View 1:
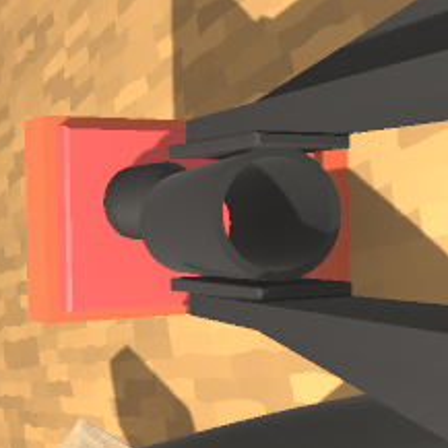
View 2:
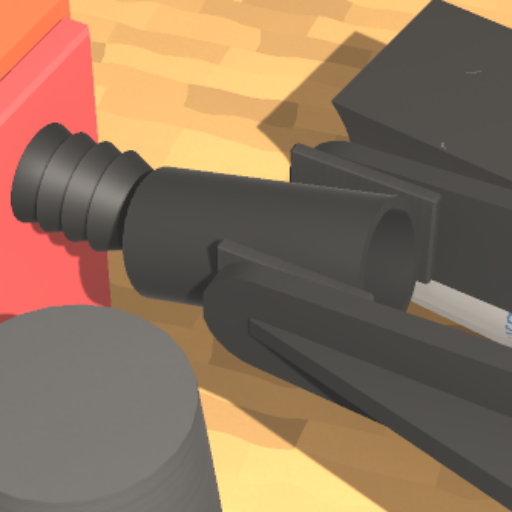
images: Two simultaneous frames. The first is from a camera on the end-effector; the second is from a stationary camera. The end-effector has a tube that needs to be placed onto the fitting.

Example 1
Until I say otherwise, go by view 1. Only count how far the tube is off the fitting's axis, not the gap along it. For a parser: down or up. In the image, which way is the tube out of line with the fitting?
down
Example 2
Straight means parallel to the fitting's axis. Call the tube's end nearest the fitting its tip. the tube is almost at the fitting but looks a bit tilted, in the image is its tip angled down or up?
its tip is angled down.
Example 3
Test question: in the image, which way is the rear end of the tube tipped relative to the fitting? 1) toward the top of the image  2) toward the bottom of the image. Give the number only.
1
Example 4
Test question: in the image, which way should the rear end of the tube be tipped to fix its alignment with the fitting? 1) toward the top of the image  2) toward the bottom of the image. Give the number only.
2
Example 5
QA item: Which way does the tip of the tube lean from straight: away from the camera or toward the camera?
The tip leans 14° away from the camera.
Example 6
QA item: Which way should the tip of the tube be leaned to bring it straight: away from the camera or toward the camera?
The tip should be leaned 14° toward the camera.
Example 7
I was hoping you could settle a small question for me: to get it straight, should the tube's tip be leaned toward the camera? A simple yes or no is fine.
Yes
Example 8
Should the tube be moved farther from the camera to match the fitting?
Yes
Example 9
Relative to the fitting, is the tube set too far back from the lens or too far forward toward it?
Too far forward toward the lens, 2.3 mm.
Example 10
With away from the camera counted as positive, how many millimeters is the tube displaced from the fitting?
-2.3 mm
